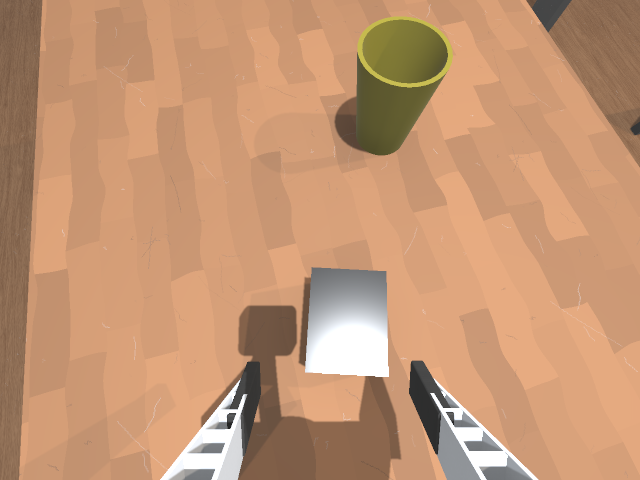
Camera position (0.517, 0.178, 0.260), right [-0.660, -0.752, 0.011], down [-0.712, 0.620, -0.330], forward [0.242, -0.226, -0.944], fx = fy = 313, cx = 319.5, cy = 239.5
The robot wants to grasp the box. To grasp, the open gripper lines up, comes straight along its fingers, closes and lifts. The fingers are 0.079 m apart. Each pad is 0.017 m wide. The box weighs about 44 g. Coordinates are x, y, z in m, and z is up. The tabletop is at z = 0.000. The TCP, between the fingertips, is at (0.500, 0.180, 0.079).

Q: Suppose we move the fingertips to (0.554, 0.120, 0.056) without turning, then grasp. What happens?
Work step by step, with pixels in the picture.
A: Open fingertips: (286, 246) and (402, 246)
Their height above the table: 0.056 m
Way in: clear.
Between the pads: nothing. They close 0.005 m to the side of it.
Answer: The fingers miss it, and close on air.

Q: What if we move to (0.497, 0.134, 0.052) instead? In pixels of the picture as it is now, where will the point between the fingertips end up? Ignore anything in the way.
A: (387, 326)

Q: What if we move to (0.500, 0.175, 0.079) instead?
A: (341, 371)

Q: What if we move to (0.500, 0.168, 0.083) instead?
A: (352, 362)

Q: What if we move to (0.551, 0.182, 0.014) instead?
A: (283, 318)

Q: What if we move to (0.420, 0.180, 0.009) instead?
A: (408, 465)

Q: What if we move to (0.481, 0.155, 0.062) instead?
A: (386, 371)

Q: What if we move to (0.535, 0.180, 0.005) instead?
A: (299, 332)
